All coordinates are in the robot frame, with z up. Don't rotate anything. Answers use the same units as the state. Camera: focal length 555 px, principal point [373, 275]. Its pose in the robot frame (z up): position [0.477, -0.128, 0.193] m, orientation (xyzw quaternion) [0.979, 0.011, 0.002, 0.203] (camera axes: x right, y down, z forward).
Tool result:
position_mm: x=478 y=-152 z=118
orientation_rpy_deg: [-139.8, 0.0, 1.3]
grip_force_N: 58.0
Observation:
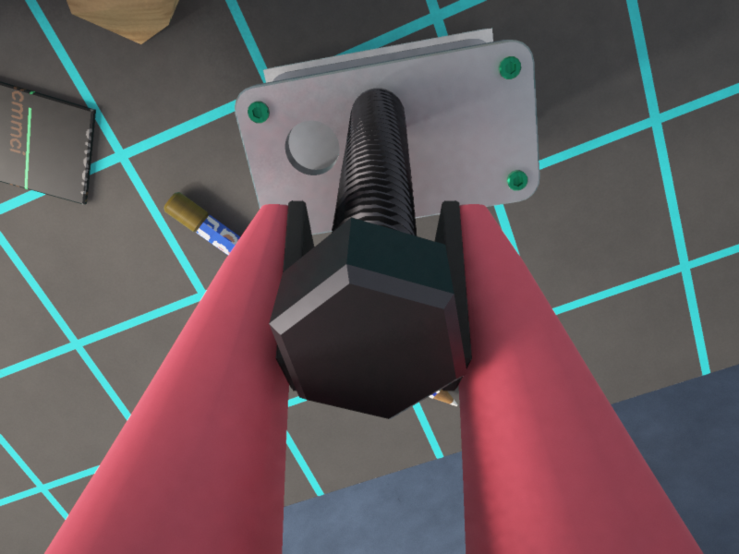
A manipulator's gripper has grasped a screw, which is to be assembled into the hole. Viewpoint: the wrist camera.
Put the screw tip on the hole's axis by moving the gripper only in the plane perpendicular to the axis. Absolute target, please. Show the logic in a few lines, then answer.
Now at x=478 y=-152 z=118
Move by x=-15 y=-8 z=0
x: 478 - 15 = 463
y: -152 - 8 = -160
z: 118 + 0 = 118
=> x=463 y=-160 z=118
